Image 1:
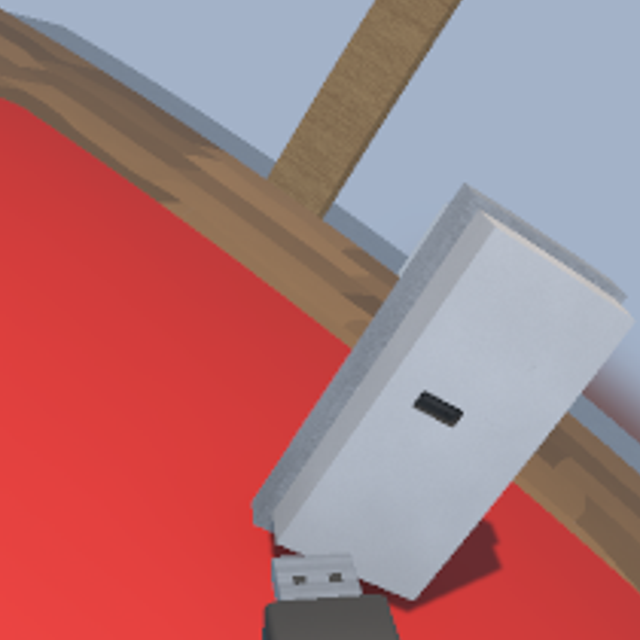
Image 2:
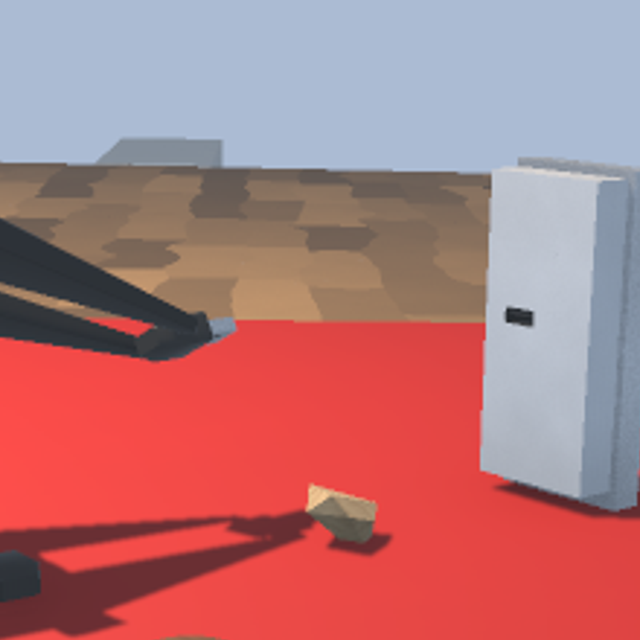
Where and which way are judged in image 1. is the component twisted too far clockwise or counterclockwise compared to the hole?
counterclockwise
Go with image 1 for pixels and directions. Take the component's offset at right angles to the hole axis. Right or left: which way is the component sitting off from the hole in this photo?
left
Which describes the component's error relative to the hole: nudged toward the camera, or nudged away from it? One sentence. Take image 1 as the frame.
It's nudged toward the camera.
